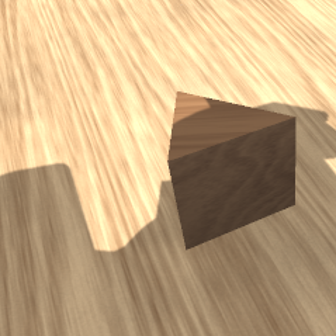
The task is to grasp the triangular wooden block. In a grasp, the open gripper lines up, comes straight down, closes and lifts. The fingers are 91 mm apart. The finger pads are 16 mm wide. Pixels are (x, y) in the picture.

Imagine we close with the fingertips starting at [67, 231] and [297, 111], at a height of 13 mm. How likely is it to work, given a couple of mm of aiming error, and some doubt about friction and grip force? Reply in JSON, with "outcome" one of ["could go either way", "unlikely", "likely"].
{"outcome": "could go either way"}
